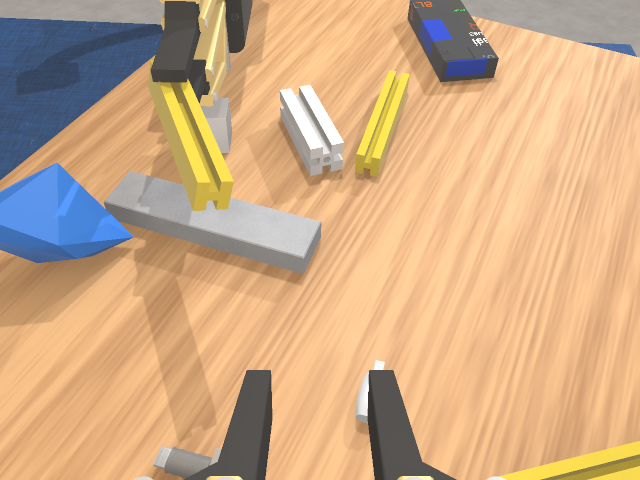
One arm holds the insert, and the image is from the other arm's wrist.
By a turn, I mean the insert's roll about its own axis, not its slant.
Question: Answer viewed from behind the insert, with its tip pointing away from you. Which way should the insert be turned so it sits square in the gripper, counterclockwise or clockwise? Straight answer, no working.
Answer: Clockwise
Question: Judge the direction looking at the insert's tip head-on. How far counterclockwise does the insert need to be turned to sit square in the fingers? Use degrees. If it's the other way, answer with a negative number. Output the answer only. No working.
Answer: 14.3
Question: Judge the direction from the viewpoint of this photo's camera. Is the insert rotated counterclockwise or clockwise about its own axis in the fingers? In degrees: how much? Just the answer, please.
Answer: Clockwise, 14.3 degrees
